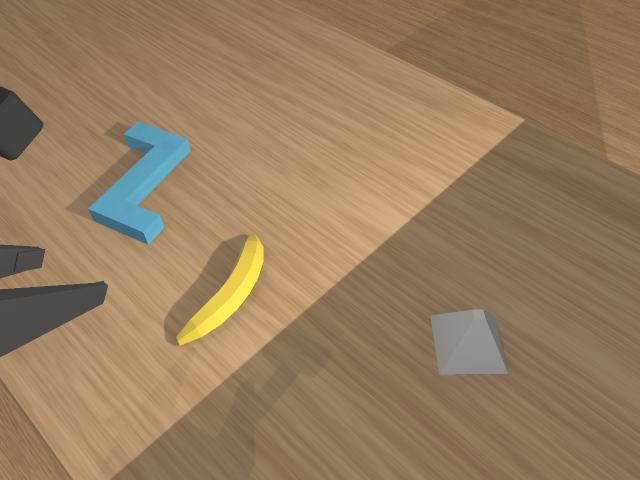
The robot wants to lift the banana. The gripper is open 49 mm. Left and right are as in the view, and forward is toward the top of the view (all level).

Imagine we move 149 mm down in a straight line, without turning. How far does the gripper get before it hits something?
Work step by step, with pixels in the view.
Path of the gripper's tip: [71, 274] to [135, 382]
Height above the table: 169 mm to 20 mm
Nothing is in the way.
Answer: All the way
